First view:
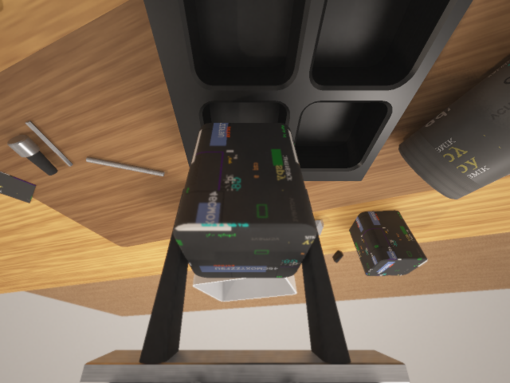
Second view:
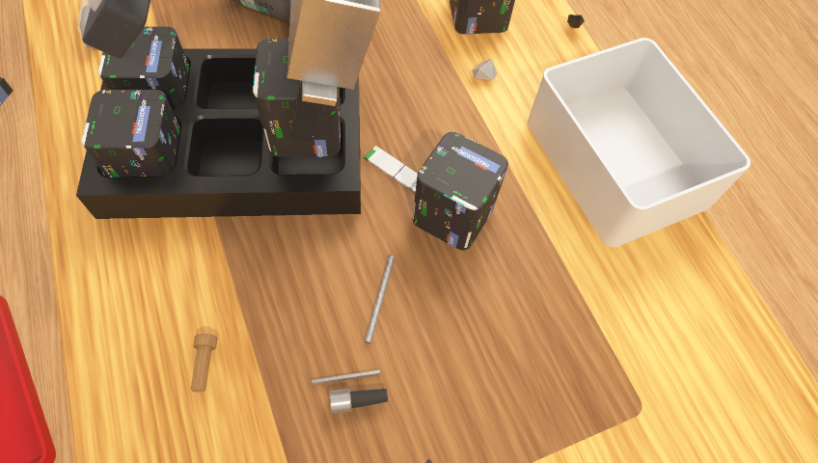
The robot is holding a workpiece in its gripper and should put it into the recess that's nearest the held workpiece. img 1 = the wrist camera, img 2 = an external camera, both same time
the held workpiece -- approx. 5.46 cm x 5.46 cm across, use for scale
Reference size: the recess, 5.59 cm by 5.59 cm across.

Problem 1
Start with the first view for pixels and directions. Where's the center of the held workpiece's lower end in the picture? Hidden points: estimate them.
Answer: [244, 159]
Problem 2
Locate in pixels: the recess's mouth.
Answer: [244, 141]
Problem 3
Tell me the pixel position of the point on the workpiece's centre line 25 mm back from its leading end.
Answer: [244, 187]
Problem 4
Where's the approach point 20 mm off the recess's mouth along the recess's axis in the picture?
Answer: [244, 159]
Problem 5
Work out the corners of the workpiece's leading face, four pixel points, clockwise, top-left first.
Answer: [198, 123], [291, 123], [279, 186], [210, 186]
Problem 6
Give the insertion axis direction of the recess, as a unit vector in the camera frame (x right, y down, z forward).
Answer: [0.00, -0.76, 0.65]
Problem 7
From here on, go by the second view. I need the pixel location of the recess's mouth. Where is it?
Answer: [308, 143]
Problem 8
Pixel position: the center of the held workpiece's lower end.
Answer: [305, 128]
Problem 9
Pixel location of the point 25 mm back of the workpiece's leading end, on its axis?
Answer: [302, 107]
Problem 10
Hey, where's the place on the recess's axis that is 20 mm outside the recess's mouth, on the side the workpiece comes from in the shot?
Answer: [305, 128]
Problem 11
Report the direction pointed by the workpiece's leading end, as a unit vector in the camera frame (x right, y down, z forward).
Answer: [-0.05, 0.46, 0.89]
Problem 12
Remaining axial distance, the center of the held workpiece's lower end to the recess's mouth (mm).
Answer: 20 mm
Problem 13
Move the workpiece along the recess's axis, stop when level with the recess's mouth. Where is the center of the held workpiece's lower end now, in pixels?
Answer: [307, 143]
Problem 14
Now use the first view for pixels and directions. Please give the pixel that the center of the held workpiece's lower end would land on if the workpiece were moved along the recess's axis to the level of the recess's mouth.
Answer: [244, 141]
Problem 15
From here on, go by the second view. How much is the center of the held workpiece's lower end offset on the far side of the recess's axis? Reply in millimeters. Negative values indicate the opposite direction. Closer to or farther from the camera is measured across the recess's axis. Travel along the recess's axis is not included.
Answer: 0
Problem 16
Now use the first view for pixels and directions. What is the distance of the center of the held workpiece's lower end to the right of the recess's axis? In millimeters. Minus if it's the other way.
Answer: 0
